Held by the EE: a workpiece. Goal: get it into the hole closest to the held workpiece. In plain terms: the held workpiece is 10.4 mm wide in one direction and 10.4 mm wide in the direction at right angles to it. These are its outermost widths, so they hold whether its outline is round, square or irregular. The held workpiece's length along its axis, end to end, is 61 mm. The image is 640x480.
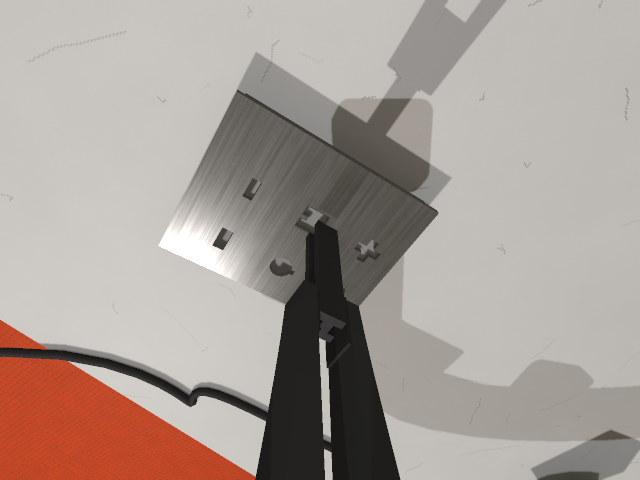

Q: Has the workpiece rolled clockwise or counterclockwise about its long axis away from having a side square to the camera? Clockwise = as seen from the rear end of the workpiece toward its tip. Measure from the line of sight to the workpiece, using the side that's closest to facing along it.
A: Clockwise
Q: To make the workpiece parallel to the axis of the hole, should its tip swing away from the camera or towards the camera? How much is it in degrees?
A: 1 degree away
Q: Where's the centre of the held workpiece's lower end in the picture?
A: (321, 233)
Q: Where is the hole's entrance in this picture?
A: (312, 221)
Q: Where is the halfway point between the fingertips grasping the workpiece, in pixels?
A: (321, 302)
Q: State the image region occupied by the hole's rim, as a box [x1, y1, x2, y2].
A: [296, 207, 328, 235]
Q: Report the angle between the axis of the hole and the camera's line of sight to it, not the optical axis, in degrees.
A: 29
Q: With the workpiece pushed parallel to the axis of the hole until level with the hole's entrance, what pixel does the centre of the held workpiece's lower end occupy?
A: (321, 223)
